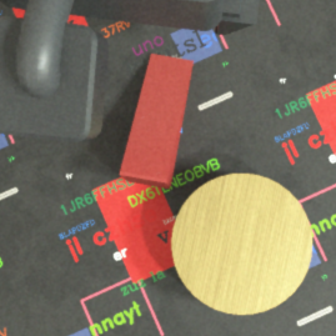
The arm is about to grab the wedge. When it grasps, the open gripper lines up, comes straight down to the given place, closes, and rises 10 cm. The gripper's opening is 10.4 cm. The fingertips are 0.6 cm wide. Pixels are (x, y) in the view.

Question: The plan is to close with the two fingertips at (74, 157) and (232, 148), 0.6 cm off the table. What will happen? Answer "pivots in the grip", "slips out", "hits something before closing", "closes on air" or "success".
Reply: success
